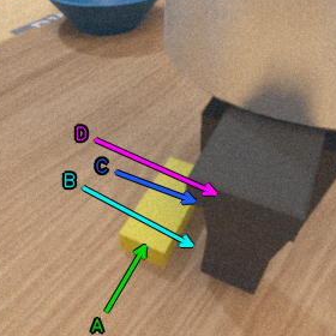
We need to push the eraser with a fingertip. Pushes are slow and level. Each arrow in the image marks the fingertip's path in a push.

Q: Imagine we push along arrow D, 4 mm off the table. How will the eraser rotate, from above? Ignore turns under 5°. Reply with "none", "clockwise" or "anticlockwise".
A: clockwise
